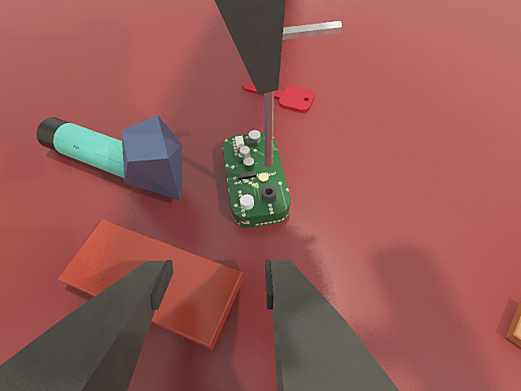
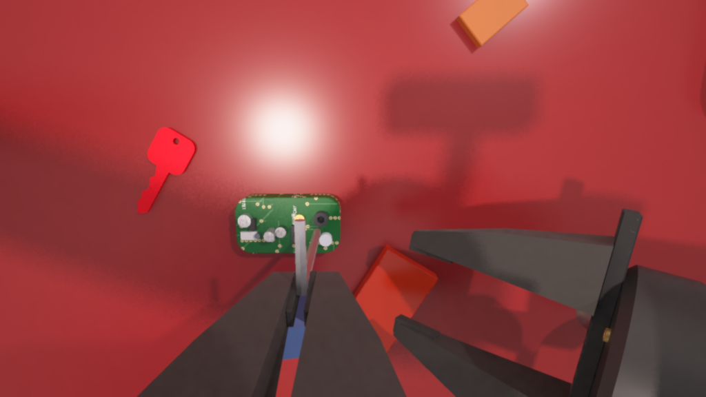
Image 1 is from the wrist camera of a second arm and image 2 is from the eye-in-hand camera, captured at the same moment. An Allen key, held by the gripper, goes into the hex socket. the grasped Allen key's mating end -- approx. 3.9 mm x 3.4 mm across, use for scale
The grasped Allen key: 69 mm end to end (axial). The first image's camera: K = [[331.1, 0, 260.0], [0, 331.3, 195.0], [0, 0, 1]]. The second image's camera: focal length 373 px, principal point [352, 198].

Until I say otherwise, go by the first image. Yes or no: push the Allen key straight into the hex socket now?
Yes. It's lined up and straight, so push it straight in.
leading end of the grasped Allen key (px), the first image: [268, 164]
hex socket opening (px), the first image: [268, 191]
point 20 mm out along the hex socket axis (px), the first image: [268, 168]
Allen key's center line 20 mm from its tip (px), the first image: [268, 136]
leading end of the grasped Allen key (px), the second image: [317, 231]
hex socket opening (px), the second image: [320, 219]
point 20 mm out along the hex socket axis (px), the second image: [317, 229]
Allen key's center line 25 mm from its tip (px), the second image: [312, 247]
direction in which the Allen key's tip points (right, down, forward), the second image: [-0.02, -0.19, 0.98]
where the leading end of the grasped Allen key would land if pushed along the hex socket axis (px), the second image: [320, 220]
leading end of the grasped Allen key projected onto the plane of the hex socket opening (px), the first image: [268, 191]
